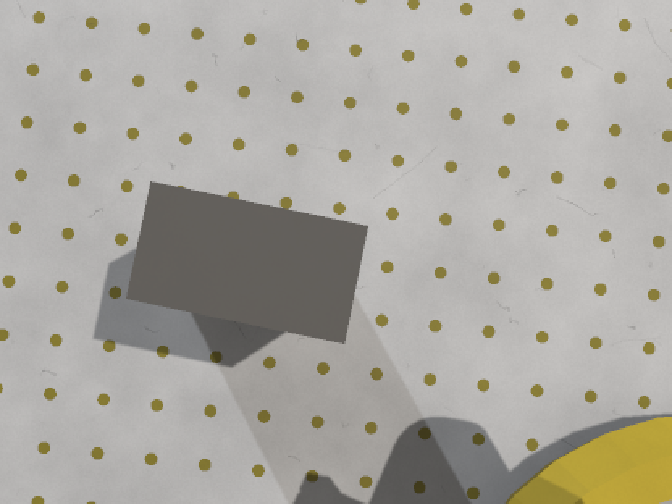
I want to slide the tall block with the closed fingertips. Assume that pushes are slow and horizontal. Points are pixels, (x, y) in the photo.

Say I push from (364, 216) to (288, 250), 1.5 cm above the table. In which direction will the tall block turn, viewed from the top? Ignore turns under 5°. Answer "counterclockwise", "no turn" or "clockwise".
clockwise
